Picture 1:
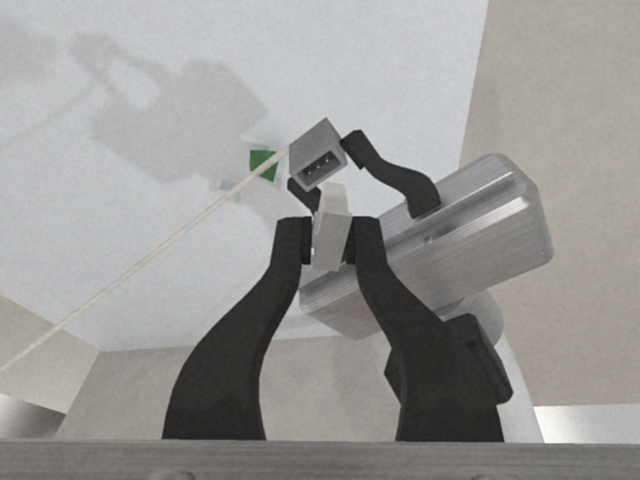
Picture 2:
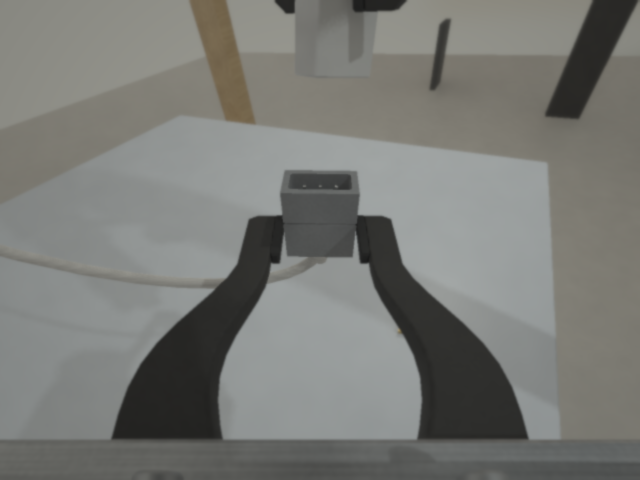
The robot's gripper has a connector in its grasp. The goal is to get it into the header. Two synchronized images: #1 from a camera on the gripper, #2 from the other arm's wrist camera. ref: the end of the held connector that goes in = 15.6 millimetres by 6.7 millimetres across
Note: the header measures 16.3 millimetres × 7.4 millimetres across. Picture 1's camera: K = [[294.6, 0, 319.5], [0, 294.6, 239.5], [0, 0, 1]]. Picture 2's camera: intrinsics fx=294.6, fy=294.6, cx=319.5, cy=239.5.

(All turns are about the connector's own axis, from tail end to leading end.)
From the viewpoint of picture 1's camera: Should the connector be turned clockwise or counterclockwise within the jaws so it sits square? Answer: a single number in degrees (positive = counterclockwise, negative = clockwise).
11
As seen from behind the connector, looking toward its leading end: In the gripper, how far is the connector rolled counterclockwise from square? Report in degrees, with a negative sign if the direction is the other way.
-11
